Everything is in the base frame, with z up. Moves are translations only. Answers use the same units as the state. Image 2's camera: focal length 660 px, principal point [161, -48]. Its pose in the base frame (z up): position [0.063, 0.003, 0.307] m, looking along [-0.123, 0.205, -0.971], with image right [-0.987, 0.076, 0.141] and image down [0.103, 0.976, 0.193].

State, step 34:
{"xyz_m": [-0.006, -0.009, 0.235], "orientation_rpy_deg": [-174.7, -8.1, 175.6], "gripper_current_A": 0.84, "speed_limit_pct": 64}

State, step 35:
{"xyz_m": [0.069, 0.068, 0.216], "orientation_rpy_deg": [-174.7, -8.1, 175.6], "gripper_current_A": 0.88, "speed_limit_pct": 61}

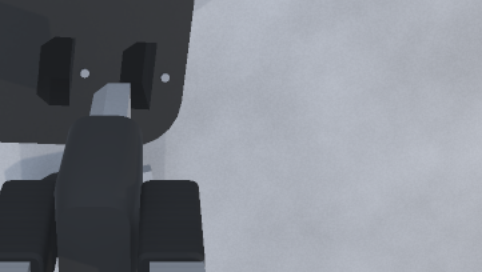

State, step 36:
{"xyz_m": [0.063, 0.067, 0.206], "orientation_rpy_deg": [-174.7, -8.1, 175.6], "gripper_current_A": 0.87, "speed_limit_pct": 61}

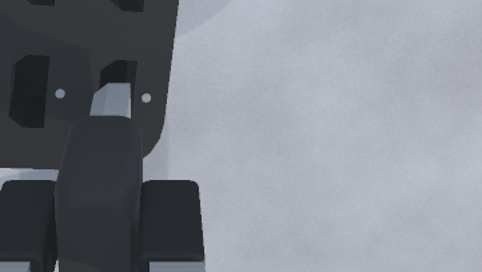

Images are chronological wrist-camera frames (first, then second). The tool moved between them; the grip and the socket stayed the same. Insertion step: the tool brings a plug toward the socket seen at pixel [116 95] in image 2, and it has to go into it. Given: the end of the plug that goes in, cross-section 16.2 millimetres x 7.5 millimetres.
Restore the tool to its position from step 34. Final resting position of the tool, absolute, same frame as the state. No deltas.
[-0.006, -0.009, 0.235]
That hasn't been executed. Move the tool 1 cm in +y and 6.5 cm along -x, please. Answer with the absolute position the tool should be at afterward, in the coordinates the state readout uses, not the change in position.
[-0.002, 0.077, 0.206]
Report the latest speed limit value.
61%
